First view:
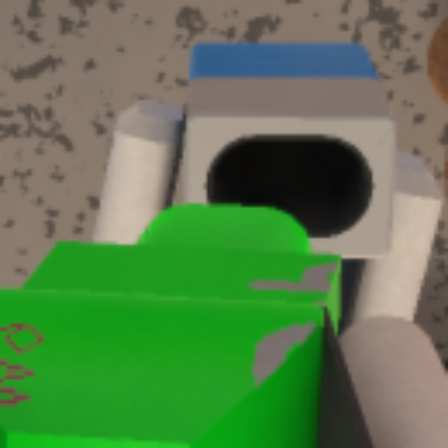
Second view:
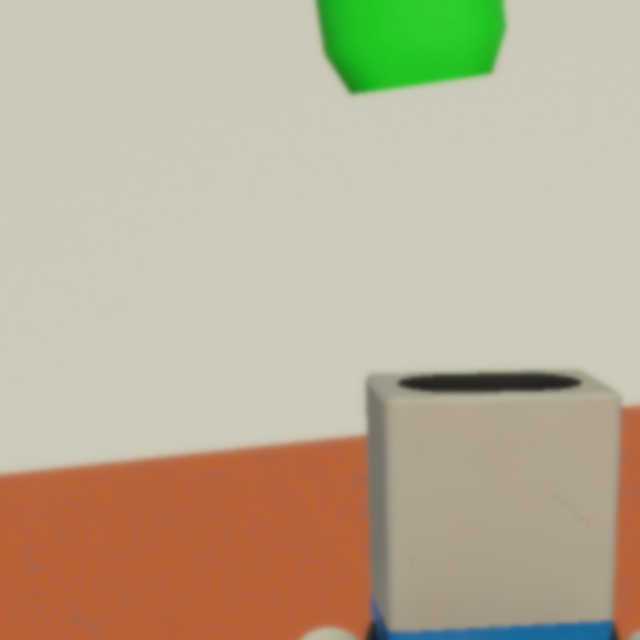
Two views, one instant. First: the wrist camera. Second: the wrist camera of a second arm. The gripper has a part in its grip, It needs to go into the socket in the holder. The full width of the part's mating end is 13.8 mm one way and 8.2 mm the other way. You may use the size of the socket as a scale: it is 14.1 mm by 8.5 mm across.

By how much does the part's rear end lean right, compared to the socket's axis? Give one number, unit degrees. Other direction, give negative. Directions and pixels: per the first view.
-8
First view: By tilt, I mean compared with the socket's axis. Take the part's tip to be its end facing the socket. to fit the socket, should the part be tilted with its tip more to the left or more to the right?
left
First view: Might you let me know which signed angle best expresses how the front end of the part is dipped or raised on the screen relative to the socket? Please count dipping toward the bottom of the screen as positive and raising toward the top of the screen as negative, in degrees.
-2°
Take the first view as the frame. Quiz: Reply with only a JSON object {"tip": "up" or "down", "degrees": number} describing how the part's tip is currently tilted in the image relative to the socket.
{"tip": "up", "degrees": 2}
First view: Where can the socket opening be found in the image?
(289, 186)
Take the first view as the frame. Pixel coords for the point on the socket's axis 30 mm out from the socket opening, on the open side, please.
(301, 272)
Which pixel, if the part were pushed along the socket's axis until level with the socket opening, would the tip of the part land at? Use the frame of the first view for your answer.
(230, 184)
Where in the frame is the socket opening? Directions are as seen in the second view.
(489, 382)
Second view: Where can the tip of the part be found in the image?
(421, 83)
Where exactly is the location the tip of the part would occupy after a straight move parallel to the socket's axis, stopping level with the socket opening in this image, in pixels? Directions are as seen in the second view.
(424, 383)
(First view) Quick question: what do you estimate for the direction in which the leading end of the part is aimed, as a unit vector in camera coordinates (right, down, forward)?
[0.20, -0.38, 0.90]
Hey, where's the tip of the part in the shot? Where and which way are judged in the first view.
(231, 245)
